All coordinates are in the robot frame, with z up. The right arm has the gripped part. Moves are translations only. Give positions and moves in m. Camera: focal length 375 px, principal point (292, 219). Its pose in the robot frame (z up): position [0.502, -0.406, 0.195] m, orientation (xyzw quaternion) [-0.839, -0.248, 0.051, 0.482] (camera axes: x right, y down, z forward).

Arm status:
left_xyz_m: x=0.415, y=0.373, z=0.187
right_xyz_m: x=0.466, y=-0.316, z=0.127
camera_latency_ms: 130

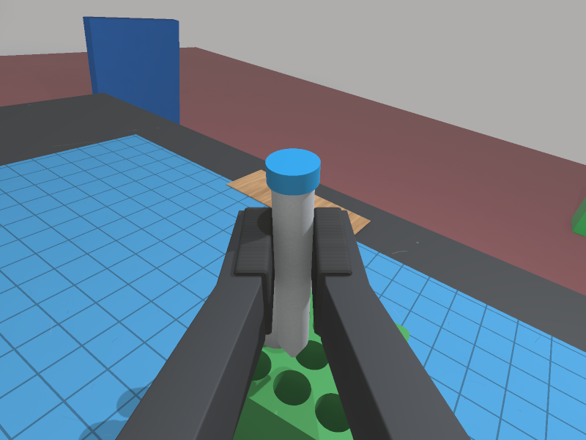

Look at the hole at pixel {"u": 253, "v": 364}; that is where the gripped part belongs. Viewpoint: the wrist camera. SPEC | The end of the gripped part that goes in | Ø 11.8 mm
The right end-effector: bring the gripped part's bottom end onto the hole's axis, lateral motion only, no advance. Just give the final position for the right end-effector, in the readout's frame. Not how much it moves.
x=0.451, y=-0.321, z=0.127
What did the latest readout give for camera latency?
130 ms
